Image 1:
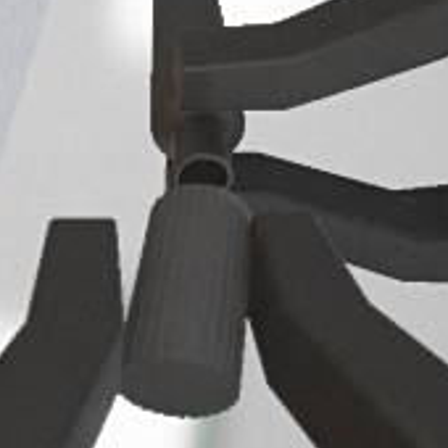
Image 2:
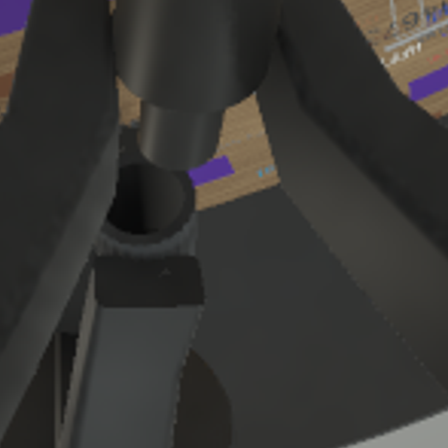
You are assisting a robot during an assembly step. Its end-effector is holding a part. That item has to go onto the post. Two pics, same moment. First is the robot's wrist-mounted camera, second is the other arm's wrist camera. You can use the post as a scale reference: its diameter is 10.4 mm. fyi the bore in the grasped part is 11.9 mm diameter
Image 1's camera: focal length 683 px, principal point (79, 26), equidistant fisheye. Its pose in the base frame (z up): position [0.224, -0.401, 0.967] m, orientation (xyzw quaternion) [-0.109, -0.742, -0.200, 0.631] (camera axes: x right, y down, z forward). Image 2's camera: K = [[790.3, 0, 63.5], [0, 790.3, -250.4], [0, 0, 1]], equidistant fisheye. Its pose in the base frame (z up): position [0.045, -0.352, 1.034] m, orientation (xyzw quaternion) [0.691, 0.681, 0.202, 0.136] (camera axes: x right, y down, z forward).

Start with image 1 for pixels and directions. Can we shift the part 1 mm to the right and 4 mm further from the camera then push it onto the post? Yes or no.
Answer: No. Tilt the part's tail end 8.6 degrees to the right and 5.4 degrees nearer to the camera, pivoting on its leading end. Then make that move, and slide it straight on.
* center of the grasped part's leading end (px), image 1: (201, 220)
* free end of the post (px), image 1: (203, 179)
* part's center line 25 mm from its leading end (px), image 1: (179, 364)
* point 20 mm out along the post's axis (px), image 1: (209, 262)
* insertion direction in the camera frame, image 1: [0.10, -0.43, 0.90]
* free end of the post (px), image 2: (177, 140)
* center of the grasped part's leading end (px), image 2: (141, 197)
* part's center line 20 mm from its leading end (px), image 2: (146, 250)
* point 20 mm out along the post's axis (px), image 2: (164, 223)
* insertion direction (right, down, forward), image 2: [0.00, -0.92, -0.39]
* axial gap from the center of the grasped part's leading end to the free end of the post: 15 mm
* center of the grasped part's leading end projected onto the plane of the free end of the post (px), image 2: (148, 133)
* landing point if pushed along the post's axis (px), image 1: (197, 161)
